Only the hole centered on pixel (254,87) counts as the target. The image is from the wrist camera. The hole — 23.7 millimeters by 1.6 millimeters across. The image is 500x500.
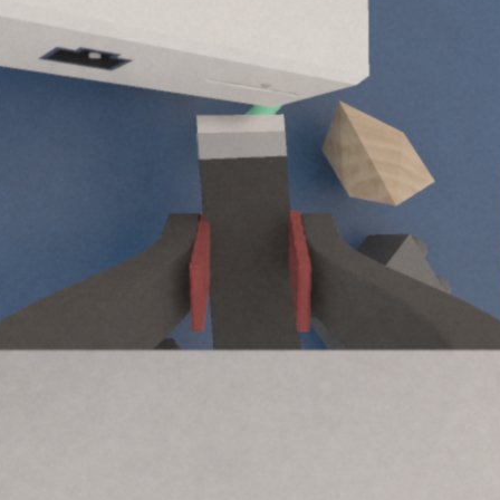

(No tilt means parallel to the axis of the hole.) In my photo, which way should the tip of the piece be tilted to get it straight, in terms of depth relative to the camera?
Away from the camera
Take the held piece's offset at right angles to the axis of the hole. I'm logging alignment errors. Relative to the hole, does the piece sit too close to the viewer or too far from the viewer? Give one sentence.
It sits too far from the viewer.
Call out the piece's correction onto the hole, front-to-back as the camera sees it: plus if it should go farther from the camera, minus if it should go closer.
-18 mm
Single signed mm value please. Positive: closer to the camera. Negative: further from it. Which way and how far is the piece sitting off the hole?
-18
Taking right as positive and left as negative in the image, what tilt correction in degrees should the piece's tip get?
4°
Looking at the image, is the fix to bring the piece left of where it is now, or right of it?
The fix is to bring it right.
